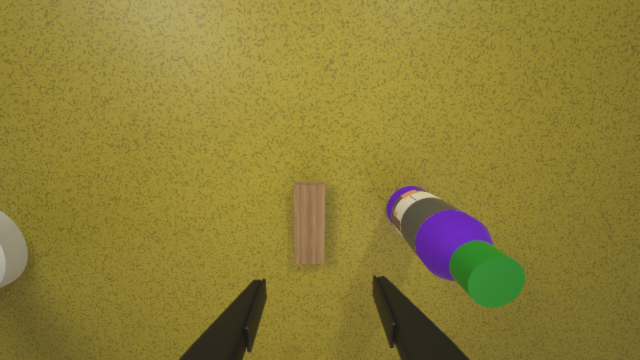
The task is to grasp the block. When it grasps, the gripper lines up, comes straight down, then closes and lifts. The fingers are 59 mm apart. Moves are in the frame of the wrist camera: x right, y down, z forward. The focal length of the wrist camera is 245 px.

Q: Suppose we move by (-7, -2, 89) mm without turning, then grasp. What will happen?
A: It's held firmly, and lifts cleanly.

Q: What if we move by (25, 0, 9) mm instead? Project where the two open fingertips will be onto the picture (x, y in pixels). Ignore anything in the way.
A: (311, 281) and (410, 278)

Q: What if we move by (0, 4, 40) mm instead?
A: (278, 268) and (360, 266)

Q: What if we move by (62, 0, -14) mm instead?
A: (383, 300) and (500, 296)

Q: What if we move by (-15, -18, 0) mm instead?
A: (239, 255) and (345, 252)

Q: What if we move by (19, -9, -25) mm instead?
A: (296, 291) and (425, 287)

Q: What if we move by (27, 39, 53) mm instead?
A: (316, 308) and (392, 306)

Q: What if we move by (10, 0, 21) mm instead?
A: (288, 273) and (380, 271)
